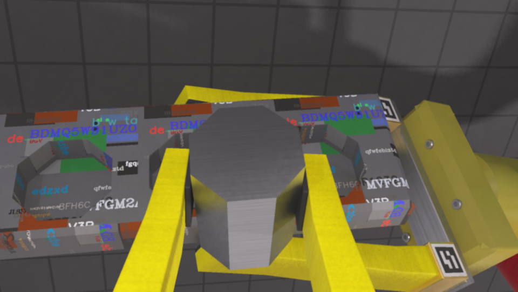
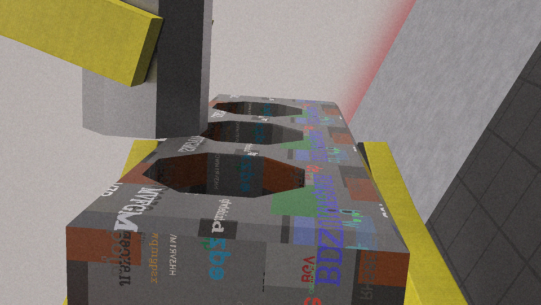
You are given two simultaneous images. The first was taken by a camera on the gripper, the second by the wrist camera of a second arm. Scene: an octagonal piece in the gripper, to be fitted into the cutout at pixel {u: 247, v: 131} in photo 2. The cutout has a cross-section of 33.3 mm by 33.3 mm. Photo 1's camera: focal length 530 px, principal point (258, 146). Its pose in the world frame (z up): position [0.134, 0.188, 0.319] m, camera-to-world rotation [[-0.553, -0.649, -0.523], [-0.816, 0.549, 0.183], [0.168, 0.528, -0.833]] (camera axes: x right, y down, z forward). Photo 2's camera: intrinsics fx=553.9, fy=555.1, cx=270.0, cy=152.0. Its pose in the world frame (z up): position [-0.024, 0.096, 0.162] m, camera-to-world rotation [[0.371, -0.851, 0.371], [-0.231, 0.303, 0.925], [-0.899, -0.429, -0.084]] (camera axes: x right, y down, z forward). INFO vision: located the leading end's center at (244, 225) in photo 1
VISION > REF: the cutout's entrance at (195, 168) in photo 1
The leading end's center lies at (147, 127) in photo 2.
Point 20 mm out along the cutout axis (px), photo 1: (193, 135)
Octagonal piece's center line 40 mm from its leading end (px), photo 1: (246, 159)
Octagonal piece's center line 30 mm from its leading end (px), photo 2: (149, 13)
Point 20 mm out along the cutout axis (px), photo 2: (250, 63)
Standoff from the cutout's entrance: 0.0020 m
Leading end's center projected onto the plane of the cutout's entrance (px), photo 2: (147, 135)
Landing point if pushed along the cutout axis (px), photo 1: (244, 228)

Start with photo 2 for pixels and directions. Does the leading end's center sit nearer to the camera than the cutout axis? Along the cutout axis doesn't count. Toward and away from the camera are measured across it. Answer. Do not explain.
Yes

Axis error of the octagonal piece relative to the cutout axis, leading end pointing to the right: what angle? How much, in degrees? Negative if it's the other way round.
0

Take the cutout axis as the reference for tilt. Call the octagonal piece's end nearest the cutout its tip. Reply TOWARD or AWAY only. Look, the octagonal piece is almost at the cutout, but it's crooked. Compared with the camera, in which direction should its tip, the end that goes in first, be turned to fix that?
AWAY
